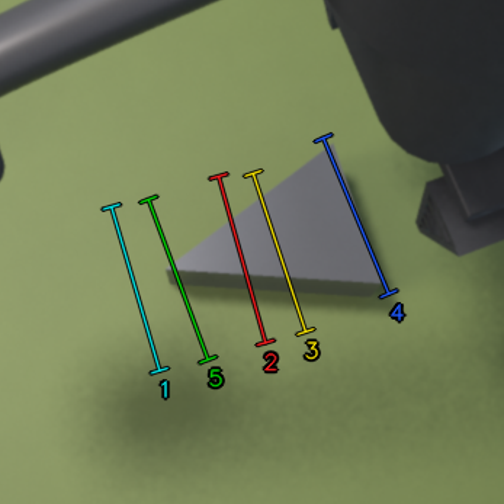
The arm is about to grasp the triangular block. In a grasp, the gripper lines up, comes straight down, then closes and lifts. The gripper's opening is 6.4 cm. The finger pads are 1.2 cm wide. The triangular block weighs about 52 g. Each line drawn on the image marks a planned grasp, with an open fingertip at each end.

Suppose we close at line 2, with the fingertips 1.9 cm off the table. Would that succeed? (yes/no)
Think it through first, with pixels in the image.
Open fingertips: (218, 176) and (265, 342)
Way in: clear.
The fingers overlap it by 1.1 cm from their tips.
Width at the pads: 2.5 cm
Once gripped, the pads press on it about 20° from head-on.
Weight: about 52 g
Center of mass: (291, 240), 2.0 cm horizontally from the middle of where it's gripped
The pads can hold that.
Answer: yes
